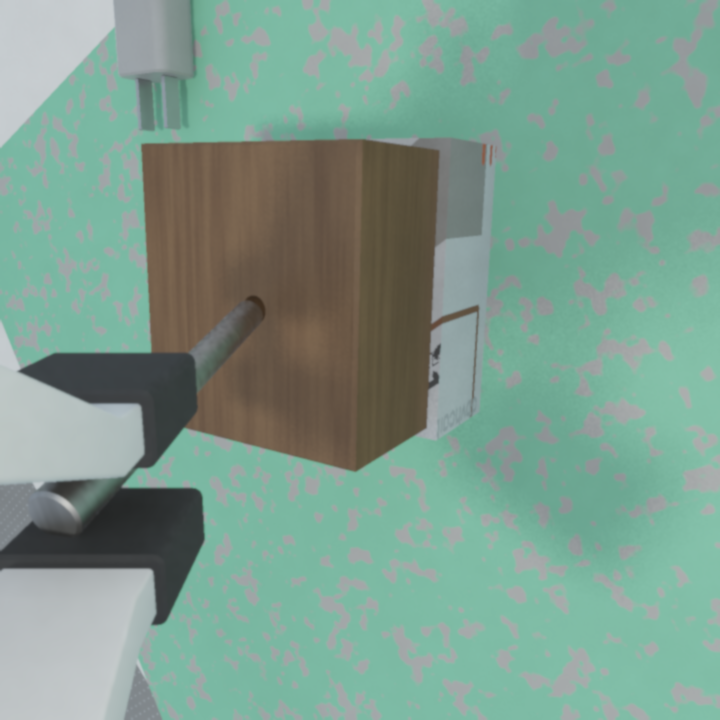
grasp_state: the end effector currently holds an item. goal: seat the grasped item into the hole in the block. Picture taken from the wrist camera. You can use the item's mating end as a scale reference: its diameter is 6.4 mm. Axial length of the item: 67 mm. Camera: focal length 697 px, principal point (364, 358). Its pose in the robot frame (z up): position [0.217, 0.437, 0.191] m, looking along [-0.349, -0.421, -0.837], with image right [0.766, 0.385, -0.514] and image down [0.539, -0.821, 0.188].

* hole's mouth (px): (254, 309)
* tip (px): (249, 314)
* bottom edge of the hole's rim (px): (257, 323)
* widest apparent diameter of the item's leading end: 29 px
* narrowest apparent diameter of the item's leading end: 24 px
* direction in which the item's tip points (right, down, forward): [0.26, -0.47, 0.84]
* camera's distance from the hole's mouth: 16.3 cm
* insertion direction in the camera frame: [0.51, -0.19, 0.84]
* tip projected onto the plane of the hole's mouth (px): (269, 309)
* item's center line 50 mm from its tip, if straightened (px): (43, 356)
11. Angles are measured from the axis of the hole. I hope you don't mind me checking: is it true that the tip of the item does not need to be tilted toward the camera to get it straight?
No
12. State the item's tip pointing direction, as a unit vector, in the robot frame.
[-0.35, 0.13, -0.93]
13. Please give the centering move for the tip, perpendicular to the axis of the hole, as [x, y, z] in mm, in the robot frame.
[-3.8, -2.3, 0.0]
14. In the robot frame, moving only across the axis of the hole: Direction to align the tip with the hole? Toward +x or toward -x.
-x
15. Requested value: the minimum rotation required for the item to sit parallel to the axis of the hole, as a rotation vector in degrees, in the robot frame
[-8, -20, 0]
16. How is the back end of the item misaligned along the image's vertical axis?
Tilted down
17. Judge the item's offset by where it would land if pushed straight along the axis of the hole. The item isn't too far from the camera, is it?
No, it isn't.
